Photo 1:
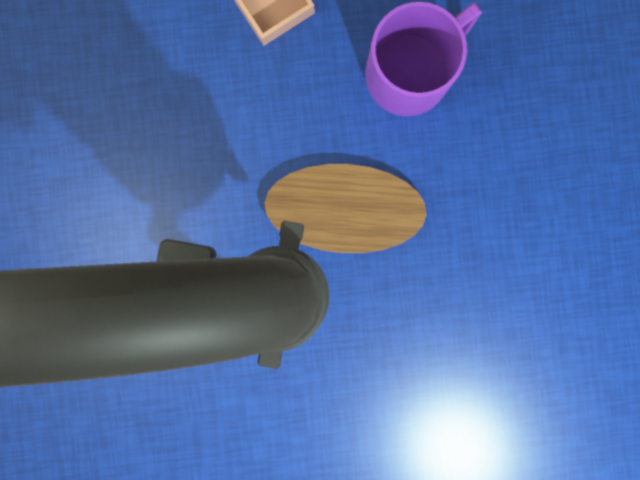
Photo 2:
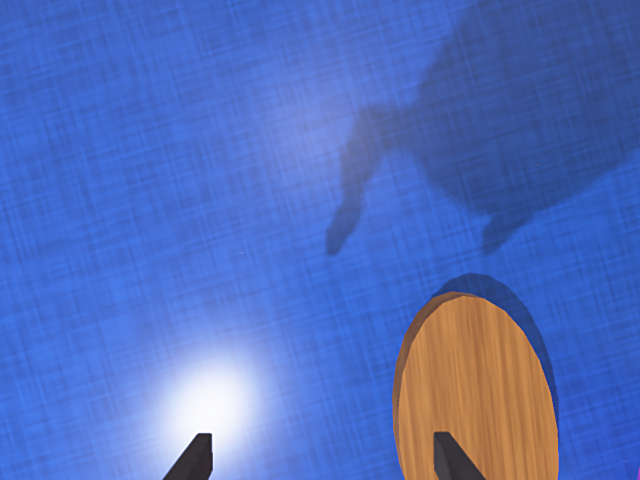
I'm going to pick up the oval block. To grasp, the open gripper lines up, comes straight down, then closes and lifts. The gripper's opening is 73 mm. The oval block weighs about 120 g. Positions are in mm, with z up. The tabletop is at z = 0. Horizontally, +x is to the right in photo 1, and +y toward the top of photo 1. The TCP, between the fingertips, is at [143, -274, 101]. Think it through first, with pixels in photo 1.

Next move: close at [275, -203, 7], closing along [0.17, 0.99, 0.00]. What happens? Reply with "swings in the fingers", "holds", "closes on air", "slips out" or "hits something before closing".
Open fingertips: [412, 252] and [424, 181]
Their height above the table: 7 mm
Way in: clear.
The fingers overlap it by 11 mm from their tips.
They meet a corner or a slope.
That's too steep for friction to hold.
Answer: slips out
